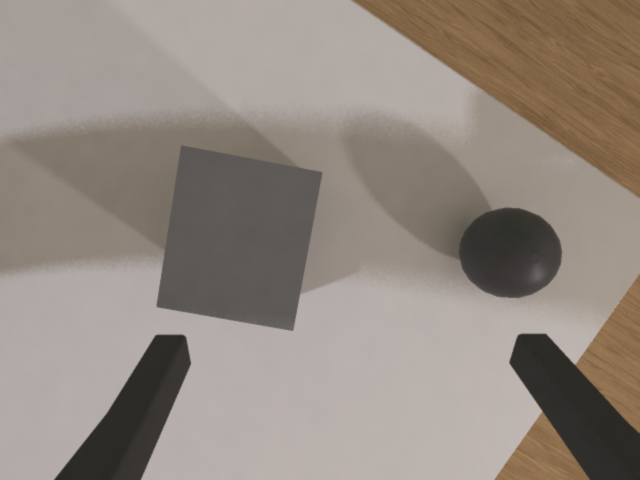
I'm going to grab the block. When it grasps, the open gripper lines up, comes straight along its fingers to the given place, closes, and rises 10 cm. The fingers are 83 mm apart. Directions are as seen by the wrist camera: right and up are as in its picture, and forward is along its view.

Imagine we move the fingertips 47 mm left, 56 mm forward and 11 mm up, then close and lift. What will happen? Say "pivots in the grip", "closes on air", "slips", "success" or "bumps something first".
closes on air

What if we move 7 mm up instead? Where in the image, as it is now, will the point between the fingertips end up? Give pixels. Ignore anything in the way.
[352, 320]

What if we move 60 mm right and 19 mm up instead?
[585, 275]
